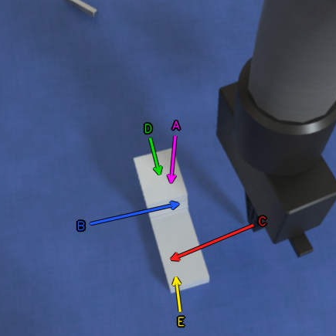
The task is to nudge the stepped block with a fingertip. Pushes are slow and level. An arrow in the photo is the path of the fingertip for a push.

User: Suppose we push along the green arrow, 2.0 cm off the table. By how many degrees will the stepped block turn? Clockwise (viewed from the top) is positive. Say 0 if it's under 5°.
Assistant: 0
